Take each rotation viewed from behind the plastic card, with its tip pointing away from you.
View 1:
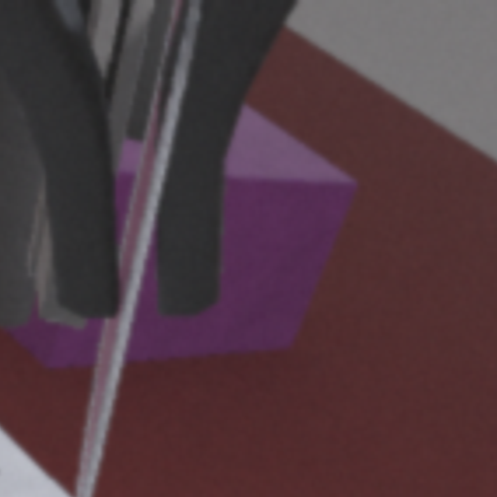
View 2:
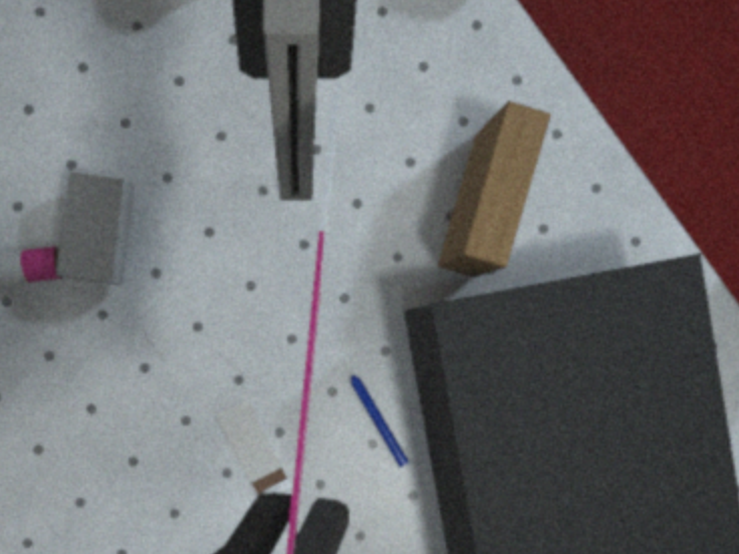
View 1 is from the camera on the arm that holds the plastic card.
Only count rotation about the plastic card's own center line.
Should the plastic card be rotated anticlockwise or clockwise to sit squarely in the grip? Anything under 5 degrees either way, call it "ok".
anticlockwise

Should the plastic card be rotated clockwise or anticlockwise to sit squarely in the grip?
anticlockwise
